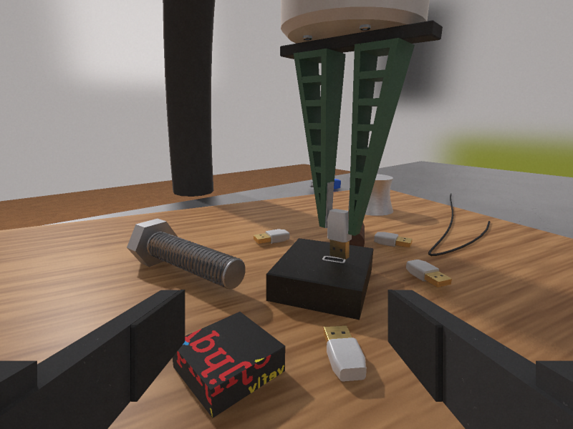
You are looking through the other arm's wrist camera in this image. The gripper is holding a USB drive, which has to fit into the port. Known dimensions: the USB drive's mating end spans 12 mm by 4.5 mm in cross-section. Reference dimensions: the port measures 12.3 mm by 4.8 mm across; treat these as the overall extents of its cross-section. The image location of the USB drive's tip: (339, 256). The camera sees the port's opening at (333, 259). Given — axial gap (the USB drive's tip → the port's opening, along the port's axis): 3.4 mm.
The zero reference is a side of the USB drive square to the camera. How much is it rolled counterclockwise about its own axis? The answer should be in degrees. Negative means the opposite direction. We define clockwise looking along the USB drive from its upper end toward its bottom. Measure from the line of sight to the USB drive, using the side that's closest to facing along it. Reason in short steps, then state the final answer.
Across its bottom, its midline runs from (331, 254) to (347, 258)
Square to the camera, that would run from (330, 256) to (348, 256)
So it's rolled about 32° clockwise
=> -32
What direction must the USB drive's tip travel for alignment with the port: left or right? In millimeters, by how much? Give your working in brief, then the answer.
Bottom at (339, 256), port at (333, 259)
Gap along the axis ≈ 3.4 mm
Pushed straight in, it lands at (339, 261)
Its miss has a component of 5.3 px right
Scale that way ≈ 1.55 px/mm
Offset = 5.3 / 1.55 = 3.4 mm
=> 3.4 mm left
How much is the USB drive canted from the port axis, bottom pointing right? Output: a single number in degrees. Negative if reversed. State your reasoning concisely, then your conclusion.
Bottom at (339, 256)
30 mm back along its center line: (339, 211)
If it were straight, that would be at (342, 212)
The difference has a component of 2.9 px left
At about 1.63 px/mm, that's 2.9 / 1.63 = 1.8 mm
Its upper end leans asin(1.8 / 30) = 3° that way, so its bottom points right
=> 3
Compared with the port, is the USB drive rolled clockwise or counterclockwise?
Clockwise
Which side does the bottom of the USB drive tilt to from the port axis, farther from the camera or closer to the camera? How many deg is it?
1 deg closer
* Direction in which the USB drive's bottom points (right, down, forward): [0.05, 0.96, 0.27]
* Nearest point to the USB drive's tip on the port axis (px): (334, 254)
